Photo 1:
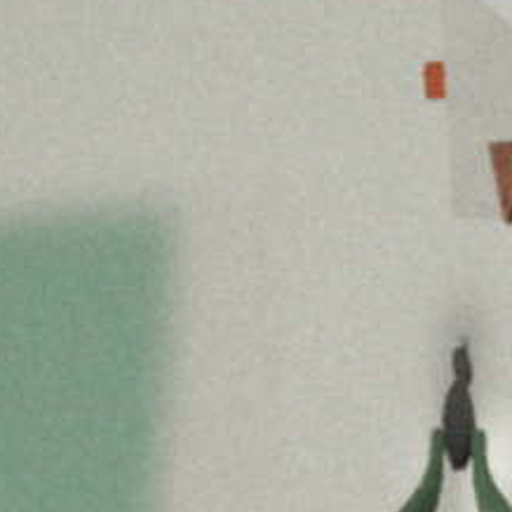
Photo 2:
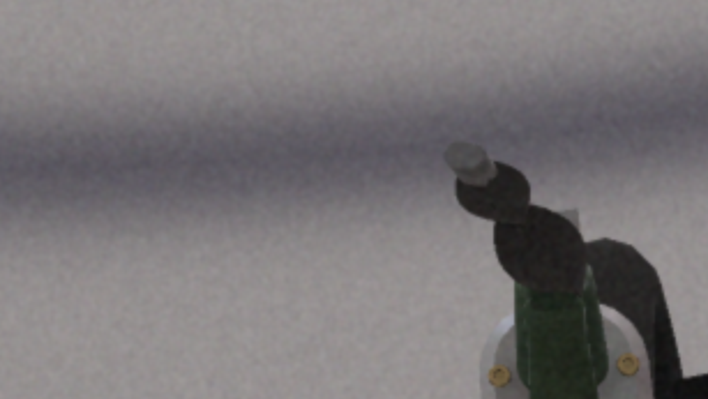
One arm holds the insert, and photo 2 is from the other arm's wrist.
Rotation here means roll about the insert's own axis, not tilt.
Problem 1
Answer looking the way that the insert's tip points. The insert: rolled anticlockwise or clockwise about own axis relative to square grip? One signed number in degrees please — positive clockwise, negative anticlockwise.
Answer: -16
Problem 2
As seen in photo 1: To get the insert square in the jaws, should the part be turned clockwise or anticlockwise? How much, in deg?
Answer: clockwise, 16°
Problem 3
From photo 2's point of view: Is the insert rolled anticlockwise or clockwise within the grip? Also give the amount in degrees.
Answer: clockwise, 16°
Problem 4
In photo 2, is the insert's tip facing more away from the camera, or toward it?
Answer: toward
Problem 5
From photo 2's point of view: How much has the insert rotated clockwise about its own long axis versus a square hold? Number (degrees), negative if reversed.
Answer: 16
